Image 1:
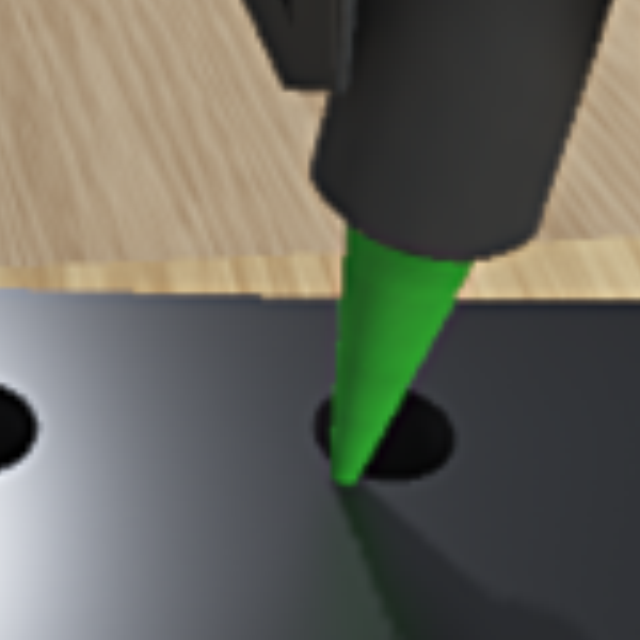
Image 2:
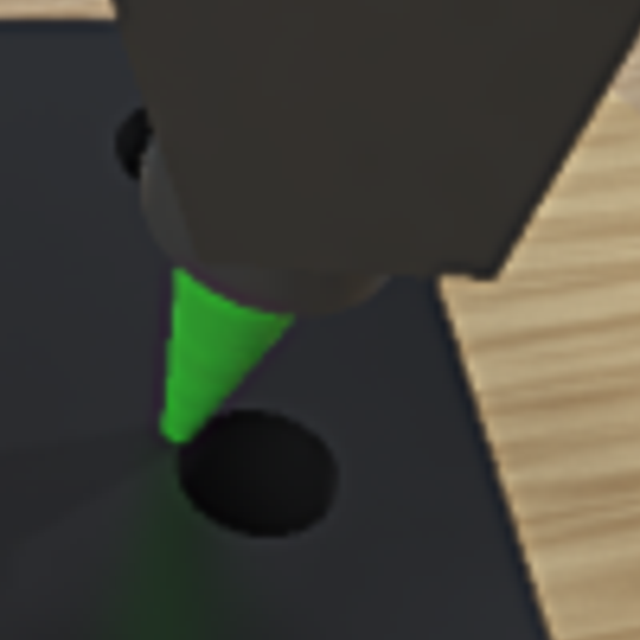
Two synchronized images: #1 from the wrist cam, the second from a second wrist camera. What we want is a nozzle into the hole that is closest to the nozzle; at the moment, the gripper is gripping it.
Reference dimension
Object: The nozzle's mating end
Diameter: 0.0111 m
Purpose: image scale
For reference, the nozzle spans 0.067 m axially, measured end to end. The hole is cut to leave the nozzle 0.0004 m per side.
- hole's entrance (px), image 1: (384, 431)
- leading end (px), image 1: (343, 474)
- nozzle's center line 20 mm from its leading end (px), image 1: (404, 263)
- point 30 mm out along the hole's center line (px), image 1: (435, 126)
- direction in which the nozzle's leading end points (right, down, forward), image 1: [-0.27, 0.87, 0.40]
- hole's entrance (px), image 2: (258, 472)
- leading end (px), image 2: (178, 429)
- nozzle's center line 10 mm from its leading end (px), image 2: (211, 350)
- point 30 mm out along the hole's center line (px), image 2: (326, 166)
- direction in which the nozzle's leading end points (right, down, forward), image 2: [-0.29, 0.62, 0.72]
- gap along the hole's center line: 0 mm
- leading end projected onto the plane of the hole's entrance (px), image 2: (178, 432)
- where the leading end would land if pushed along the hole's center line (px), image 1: (342, 477)

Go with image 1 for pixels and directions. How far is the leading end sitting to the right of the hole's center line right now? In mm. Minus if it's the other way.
-3

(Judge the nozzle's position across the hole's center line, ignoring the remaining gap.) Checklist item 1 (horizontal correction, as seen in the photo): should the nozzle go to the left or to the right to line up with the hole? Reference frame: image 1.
Right

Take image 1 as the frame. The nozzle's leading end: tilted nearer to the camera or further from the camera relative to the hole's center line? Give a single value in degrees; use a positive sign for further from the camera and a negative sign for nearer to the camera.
-7.2

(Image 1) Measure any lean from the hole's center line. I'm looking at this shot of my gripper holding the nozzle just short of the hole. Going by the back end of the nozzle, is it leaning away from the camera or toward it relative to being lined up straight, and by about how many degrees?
Away from the camera, 7.2°

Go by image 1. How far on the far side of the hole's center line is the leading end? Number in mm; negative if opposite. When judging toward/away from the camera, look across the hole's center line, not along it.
-6

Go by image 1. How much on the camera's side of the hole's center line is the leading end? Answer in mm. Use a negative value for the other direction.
6

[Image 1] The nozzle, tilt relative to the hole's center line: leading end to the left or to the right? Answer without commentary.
left

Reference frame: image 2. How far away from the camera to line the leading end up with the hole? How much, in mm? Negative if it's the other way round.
-2

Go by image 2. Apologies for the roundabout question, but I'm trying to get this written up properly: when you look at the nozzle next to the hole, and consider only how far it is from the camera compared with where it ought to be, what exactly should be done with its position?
Move it closer to the camera
